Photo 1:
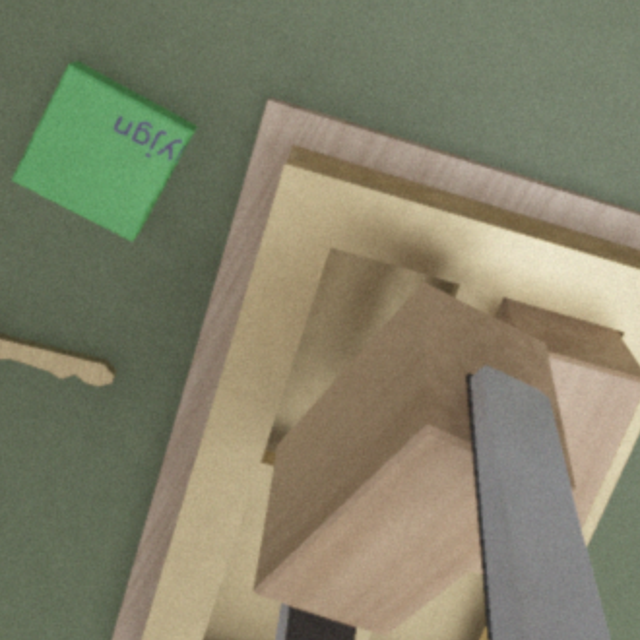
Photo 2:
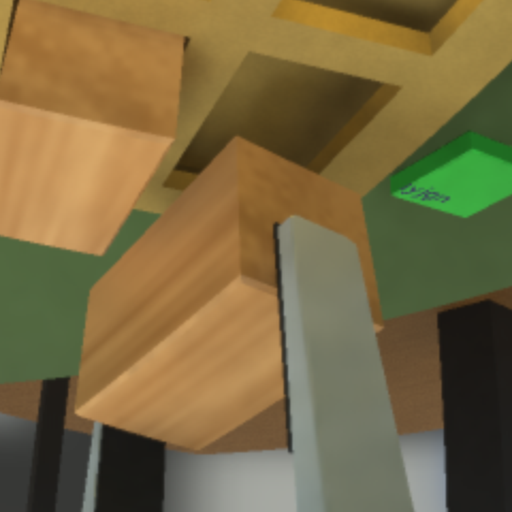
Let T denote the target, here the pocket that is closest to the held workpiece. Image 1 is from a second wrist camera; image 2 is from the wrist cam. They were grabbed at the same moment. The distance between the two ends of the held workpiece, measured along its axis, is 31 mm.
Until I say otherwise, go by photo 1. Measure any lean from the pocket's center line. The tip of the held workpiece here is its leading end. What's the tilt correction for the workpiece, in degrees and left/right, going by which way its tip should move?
3° left

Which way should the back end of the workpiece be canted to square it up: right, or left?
It should be canted right.

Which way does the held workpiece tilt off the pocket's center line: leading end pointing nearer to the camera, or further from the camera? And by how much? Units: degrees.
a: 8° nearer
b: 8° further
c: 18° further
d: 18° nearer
d

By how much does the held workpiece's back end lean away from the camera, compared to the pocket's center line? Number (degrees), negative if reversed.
18

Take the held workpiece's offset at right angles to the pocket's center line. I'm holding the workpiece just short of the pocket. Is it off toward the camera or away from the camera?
It's off toward the camera.

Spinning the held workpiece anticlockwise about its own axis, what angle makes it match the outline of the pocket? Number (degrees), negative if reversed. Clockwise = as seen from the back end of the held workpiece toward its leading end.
15

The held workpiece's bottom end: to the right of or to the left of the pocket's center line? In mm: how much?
Right, 9.6 mm
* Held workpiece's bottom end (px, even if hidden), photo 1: [404, 393]
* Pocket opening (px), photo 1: [357, 376]
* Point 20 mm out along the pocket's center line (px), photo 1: [356, 432]
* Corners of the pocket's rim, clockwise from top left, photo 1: [330, 247], [460, 284], [382, 492], [260, 462]
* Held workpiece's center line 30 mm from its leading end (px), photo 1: [403, 545]
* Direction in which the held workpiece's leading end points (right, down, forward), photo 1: [0.00, -0.54, 0.84]
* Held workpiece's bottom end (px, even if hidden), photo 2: [216, 244]
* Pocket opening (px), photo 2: [269, 143]
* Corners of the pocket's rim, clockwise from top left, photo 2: [248, 51], [403, 86], [283, 208], [161, 186]
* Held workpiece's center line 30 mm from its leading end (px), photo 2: [216, 379]
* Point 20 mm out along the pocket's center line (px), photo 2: [267, 238]
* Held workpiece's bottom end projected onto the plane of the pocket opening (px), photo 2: [220, 159]
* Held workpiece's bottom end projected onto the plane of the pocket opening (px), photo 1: [400, 344]
